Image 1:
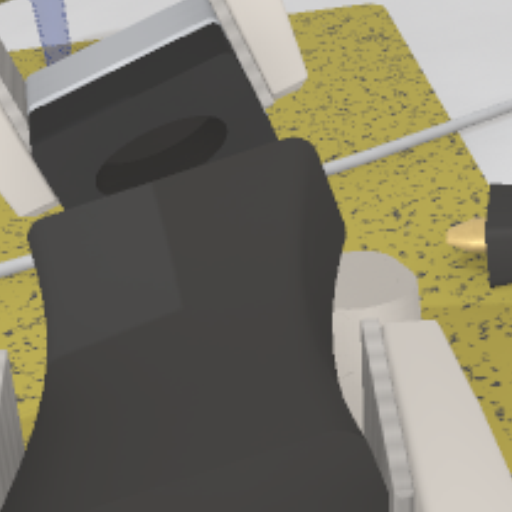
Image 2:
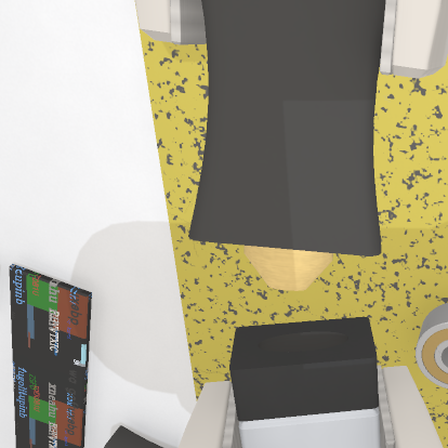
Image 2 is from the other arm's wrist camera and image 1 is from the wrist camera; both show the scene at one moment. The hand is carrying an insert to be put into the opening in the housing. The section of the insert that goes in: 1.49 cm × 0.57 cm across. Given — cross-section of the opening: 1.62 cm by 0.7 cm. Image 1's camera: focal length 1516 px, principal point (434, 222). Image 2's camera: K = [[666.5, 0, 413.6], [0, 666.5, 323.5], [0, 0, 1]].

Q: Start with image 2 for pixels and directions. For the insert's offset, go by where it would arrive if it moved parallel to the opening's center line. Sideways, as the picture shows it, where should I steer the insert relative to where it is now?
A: Further right
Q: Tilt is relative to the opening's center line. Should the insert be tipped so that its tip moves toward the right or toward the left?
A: Its tip should move toward the right.
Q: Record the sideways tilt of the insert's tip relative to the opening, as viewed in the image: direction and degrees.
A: Left, 8°
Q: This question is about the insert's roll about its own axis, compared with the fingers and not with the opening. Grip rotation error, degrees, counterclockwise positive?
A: +16°
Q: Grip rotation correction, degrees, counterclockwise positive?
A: -16°
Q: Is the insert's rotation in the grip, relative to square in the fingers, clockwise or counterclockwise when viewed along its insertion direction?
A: Counterclockwise
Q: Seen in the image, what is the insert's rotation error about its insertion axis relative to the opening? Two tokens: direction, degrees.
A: clockwise 5
